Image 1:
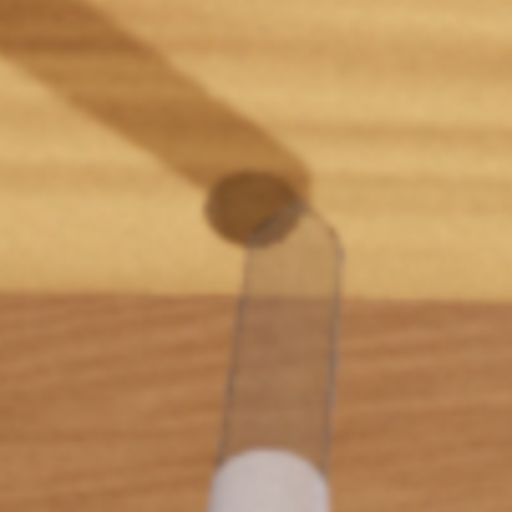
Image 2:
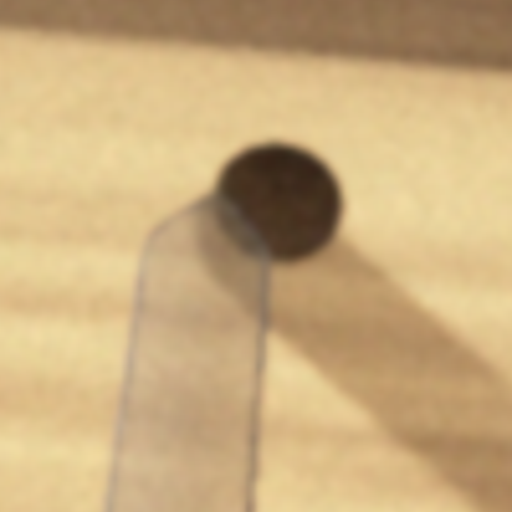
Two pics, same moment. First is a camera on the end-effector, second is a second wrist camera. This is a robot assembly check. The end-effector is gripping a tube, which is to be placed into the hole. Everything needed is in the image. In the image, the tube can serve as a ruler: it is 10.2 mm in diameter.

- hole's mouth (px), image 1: [252, 210]
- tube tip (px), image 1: [300, 208]
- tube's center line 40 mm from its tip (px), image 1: [275, 436]
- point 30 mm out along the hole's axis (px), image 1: [243, 396]
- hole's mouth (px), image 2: [278, 203]
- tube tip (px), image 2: [212, 205]
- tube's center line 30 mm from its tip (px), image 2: [188, 427]
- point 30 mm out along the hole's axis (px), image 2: [242, 389]
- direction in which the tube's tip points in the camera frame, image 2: [0.00, -0.64, 0.77]
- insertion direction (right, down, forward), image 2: [0.04, -0.56, 0.82]
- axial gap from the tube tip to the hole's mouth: 0.3 mm
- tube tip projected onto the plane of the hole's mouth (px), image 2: [212, 204]
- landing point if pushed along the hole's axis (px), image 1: [300, 207]

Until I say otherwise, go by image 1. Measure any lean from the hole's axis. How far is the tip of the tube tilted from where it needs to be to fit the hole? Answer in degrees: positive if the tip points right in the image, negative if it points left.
+3°

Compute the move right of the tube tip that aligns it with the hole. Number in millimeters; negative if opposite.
-5.2

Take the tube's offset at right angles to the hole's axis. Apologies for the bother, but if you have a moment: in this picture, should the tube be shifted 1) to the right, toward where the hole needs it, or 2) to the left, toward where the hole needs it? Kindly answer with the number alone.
2

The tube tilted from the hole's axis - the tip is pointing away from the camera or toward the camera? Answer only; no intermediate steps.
away

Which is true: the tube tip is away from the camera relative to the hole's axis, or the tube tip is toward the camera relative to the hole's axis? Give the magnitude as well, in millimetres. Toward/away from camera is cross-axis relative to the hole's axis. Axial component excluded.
toward, 0.6 mm
